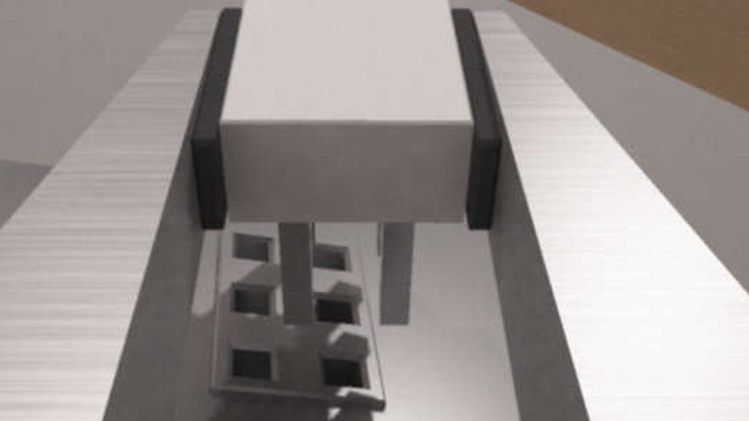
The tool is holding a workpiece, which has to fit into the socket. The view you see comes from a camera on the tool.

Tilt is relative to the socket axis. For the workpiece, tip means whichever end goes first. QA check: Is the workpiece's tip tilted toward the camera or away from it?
The tip is tilted 11° away from the camera.
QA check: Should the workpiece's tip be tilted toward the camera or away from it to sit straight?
The tip should be tilted 11° toward the camera.
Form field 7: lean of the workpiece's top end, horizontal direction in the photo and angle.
Left, 11°
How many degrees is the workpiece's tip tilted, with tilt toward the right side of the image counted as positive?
11°
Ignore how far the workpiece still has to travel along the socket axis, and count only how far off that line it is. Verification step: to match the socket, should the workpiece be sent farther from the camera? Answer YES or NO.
NO
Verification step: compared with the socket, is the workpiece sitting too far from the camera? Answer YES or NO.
YES
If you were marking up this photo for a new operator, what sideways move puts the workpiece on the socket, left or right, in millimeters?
Left, 5.0 mm
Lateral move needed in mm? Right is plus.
-5.0 mm
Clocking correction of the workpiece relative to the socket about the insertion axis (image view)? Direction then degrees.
CCW 4 deg
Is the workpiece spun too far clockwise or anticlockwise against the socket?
clockwise
